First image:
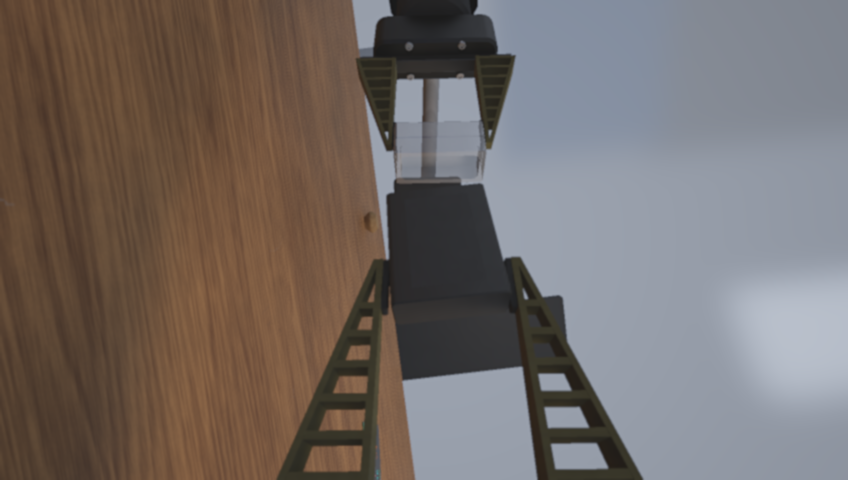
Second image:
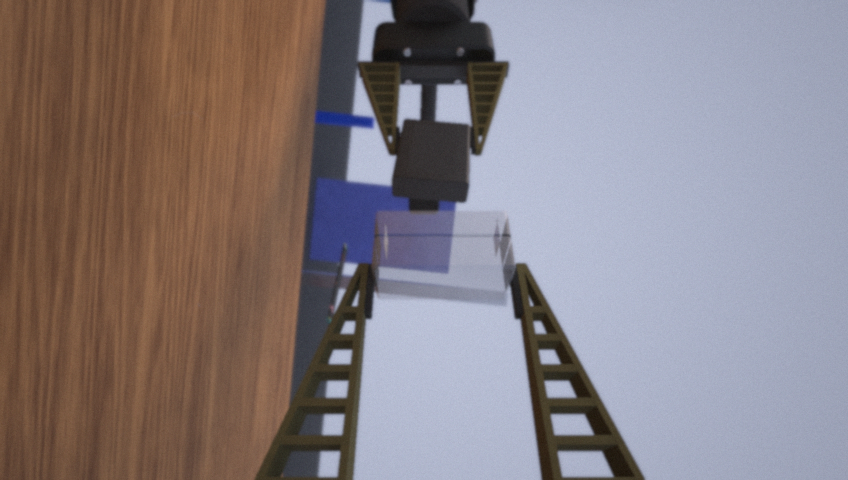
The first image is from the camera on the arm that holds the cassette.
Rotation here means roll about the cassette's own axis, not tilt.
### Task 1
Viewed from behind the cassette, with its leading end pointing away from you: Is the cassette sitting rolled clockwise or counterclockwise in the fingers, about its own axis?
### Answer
Counterclockwise
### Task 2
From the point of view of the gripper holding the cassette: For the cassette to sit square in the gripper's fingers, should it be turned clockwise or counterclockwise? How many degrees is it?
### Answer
Clockwise, 3°
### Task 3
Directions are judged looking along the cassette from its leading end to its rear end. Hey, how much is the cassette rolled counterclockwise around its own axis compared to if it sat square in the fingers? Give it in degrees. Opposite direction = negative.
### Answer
-3
